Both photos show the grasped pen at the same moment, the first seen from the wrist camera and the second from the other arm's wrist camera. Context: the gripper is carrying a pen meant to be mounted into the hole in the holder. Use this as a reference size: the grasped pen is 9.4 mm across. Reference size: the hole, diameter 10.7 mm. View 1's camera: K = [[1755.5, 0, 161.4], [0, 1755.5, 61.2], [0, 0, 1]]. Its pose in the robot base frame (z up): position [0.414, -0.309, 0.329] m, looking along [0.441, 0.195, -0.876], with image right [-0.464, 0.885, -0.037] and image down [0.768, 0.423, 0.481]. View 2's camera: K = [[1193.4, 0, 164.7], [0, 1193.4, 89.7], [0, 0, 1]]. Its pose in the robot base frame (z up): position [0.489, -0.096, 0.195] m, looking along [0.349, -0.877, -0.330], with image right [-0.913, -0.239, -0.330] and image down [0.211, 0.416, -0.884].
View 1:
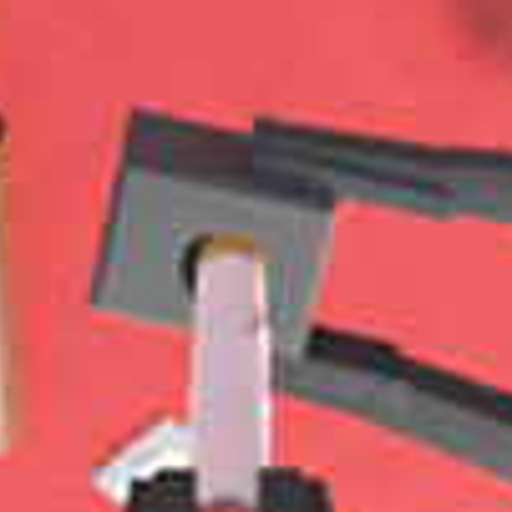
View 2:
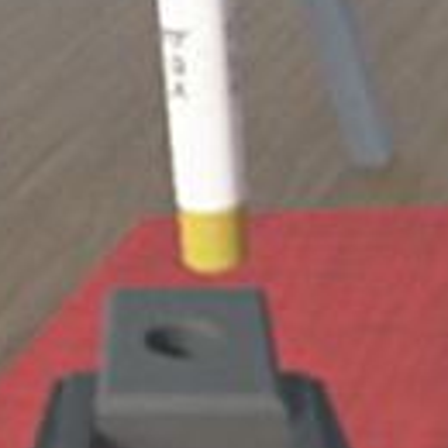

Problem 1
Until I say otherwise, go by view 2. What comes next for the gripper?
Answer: Swing the pen's back end 5° right, pivoting on its leading end. Shift the pen 5.1 mm left and 0.9 mm away from the camera. Then guide it straight in.
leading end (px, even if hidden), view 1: [230, 259]
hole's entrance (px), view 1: [214, 266]
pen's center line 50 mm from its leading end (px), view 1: [228, 405]
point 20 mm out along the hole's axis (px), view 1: [216, 305]
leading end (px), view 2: [218, 262]
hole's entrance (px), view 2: [181, 337]
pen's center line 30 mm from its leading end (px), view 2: [201, 59]
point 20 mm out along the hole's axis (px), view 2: [182, 211]
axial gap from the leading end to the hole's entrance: 12.7 mm
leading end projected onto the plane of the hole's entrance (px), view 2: [217, 341]
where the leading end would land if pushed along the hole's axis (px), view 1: [228, 237]
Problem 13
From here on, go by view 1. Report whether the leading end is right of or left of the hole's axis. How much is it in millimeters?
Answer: right, 2.6 mm
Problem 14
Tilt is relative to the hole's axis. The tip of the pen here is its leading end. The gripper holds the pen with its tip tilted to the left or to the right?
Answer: The tip is tilted to the right.
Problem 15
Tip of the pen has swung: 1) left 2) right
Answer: 2
